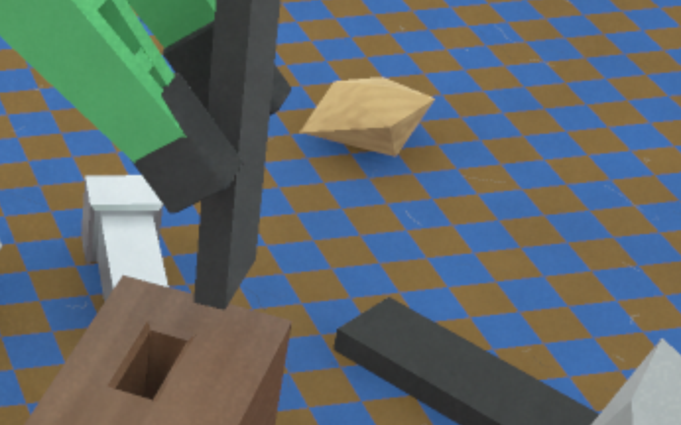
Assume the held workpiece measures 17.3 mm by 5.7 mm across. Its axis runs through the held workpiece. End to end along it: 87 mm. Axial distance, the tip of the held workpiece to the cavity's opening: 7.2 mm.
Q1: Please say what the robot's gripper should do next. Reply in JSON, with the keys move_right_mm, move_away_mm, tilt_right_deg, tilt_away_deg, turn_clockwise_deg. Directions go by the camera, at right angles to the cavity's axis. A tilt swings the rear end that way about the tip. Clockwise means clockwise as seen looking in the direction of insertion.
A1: {"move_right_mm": -10.9, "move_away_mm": -15.8, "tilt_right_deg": 2, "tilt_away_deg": -1, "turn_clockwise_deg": -1}
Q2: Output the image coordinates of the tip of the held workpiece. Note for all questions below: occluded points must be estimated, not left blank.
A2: [225, 281]
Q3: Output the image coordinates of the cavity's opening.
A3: [152, 359]
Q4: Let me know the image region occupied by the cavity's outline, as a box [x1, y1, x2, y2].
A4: [114, 325, 188, 396]
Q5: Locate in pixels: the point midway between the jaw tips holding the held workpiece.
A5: [233, 150]
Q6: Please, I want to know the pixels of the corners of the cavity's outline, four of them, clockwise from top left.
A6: [151, 325], [188, 335], [153, 396], [114, 384]
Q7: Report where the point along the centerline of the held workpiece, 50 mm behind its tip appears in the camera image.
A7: [246, 28]
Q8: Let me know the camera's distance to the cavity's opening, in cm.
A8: 32.0 cm
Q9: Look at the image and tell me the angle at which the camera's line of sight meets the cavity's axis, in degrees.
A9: 52°
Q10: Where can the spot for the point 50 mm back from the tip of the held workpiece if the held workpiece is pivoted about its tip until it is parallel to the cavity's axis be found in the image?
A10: [258, 32]
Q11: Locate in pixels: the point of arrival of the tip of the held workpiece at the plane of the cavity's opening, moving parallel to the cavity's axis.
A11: [220, 313]
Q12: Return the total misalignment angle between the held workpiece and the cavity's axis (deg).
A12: 3°
